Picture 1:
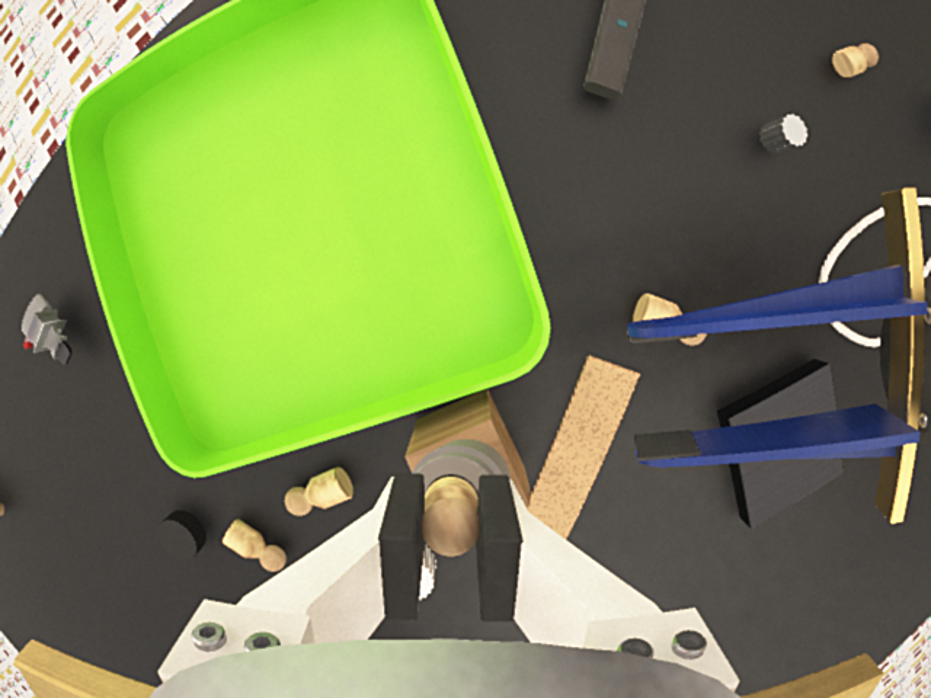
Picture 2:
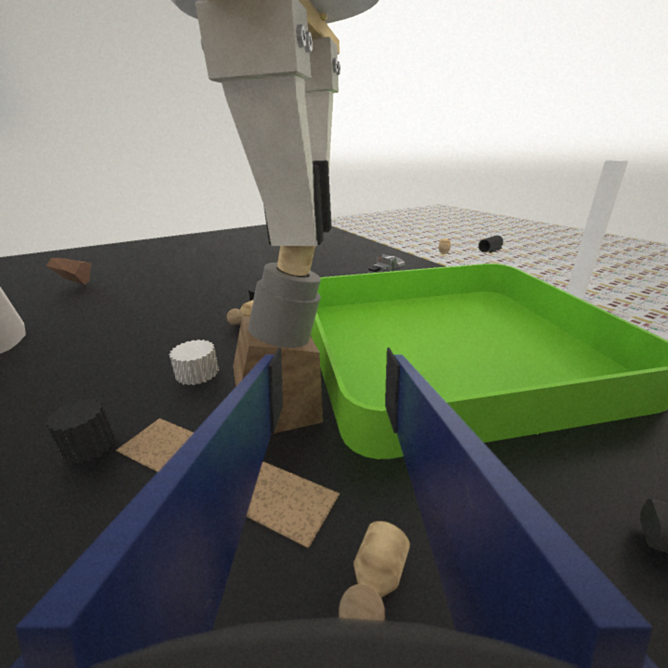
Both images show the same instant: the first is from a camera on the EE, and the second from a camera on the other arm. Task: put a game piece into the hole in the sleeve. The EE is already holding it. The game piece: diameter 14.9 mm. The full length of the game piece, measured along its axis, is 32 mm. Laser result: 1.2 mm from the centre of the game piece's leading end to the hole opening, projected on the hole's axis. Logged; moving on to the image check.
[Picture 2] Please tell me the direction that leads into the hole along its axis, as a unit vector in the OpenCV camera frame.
[-0.26, 0.89, 0.37]
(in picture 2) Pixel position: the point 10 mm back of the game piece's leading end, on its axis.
(297, 248)
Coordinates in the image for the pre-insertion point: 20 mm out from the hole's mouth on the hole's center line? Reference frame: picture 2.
(303, 227)
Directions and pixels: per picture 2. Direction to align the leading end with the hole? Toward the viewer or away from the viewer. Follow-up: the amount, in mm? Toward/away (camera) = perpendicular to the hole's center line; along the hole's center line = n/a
0.0 mm
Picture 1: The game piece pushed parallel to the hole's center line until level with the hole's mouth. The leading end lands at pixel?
(451, 501)
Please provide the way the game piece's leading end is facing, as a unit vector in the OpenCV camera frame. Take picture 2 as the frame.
[-0.24, 0.82, 0.52]
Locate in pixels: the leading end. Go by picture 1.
(451, 502)
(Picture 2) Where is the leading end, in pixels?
(293, 268)
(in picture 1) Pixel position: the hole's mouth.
(451, 501)
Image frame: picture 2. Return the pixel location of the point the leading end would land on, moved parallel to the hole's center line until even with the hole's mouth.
(292, 271)
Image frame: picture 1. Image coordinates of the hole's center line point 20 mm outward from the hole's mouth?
(438, 518)
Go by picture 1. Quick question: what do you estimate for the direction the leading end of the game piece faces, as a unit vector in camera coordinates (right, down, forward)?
[-0.03, 0.09, 1.00]
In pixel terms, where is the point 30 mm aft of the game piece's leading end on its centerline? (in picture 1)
(450, 532)
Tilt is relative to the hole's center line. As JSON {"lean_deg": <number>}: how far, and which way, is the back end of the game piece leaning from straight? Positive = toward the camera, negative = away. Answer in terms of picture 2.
{"lean_deg": 9.0}
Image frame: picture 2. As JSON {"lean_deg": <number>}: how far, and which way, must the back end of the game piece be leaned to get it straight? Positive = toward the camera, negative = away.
{"lean_deg": -9.0}
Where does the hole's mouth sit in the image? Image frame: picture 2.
(293, 271)
